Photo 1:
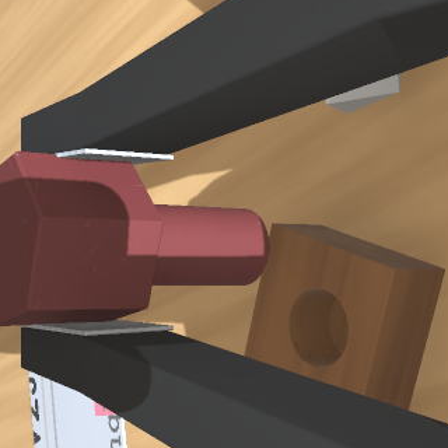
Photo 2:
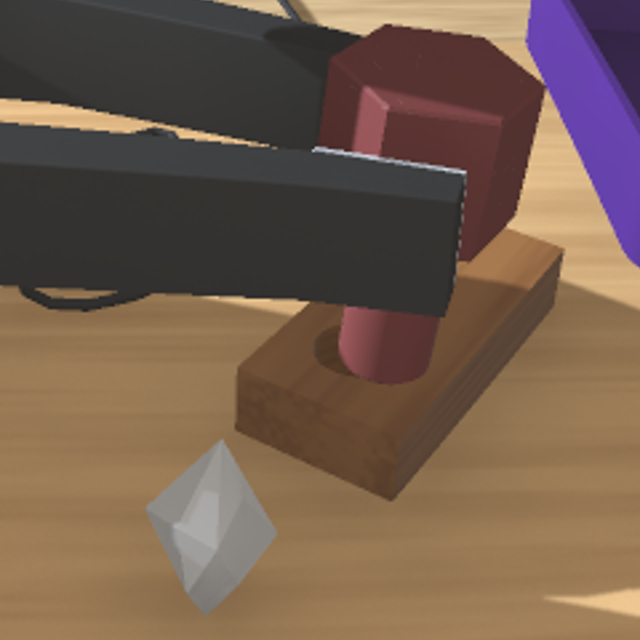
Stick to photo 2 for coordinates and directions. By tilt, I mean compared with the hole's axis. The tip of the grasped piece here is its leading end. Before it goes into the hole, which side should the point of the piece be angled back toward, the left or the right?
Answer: It should be angled back toward the right.
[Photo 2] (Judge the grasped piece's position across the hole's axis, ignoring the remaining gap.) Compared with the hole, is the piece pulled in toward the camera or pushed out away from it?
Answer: Pulled in
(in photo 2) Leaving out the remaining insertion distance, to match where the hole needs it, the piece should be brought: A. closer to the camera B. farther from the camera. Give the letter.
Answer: B
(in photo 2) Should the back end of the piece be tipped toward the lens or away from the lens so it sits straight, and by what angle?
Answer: Away from the lens, 2°
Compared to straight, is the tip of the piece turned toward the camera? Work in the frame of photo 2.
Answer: No
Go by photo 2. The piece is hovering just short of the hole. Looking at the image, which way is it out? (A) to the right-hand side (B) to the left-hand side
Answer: A
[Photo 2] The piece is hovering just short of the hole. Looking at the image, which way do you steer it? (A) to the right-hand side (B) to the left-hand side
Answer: B
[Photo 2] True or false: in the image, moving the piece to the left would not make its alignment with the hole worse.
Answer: True
